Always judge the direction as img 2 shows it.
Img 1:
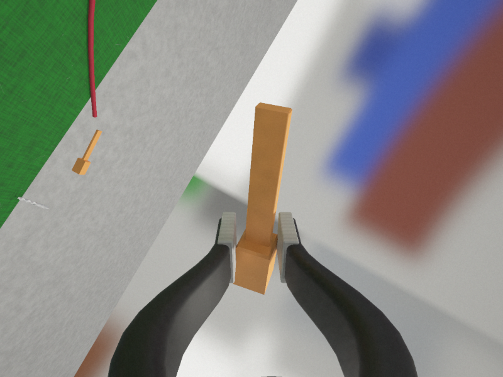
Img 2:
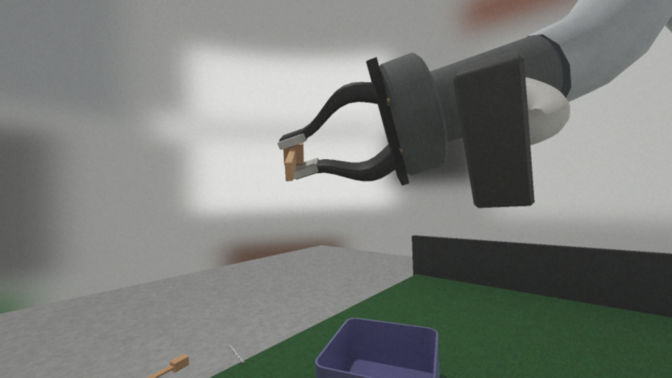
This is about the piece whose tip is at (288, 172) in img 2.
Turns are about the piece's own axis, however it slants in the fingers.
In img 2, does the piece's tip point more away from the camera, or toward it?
Toward

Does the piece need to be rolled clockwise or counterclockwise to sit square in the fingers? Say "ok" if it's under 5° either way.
Counterclockwise

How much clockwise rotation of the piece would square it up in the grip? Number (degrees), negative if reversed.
-19.3
